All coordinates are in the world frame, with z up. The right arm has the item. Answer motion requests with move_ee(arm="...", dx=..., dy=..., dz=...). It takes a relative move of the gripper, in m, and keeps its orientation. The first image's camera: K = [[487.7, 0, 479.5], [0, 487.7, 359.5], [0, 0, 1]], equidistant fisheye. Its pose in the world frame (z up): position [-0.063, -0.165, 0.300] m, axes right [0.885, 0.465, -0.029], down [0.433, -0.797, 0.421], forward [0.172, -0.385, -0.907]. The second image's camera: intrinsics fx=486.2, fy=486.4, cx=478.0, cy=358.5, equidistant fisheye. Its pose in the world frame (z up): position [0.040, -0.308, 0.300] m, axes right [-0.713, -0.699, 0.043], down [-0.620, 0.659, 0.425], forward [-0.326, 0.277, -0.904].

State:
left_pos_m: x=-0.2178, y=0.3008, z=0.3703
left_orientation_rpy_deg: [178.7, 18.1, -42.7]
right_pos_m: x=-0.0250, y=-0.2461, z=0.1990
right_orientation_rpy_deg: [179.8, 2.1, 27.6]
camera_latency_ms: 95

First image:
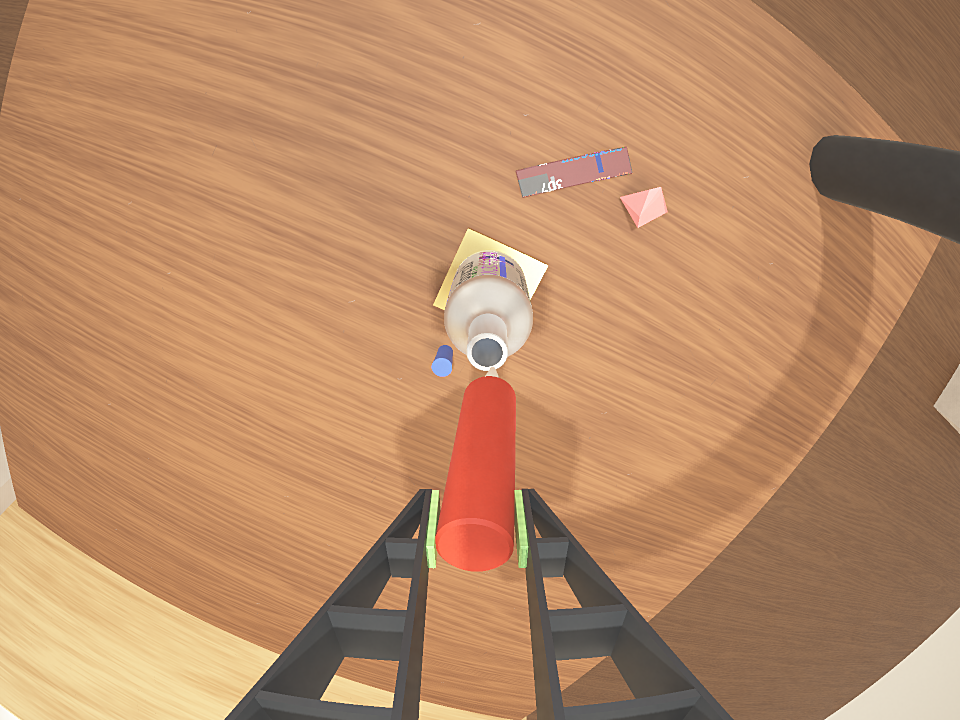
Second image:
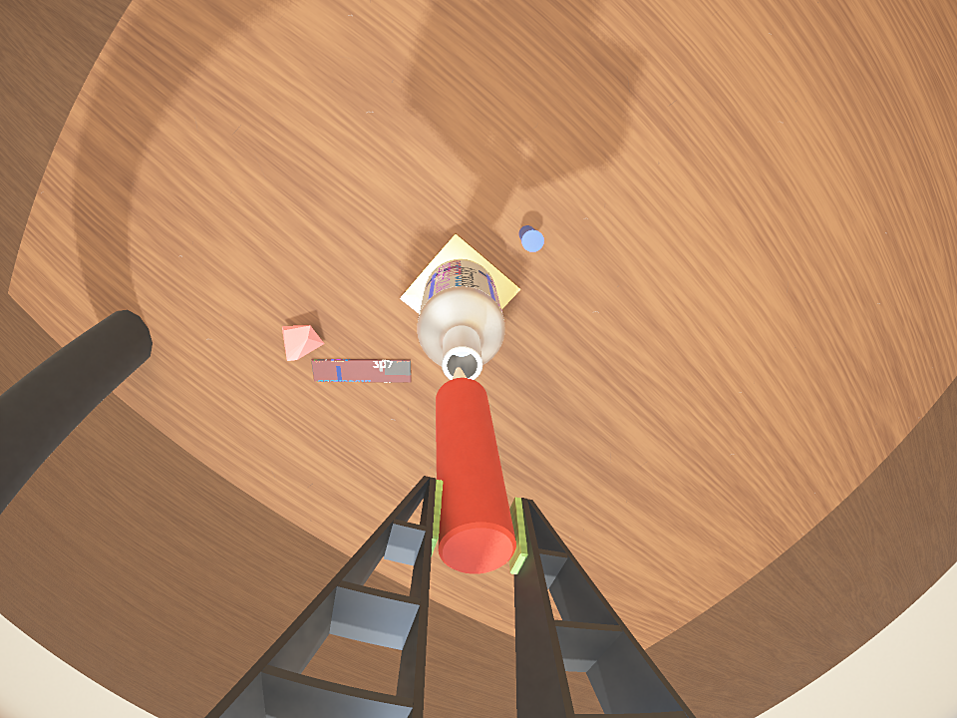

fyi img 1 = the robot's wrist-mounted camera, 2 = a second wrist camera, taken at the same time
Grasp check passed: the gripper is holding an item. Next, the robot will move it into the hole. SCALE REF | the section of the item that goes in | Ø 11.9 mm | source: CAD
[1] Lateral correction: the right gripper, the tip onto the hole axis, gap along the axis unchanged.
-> move_ee(arm="right", dx=-0.0035, dy=0.0012, dz=0.0000)

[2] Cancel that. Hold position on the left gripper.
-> move_ee(arm="left", dx=0.0000, dy=0.0000, dz=0.0000)
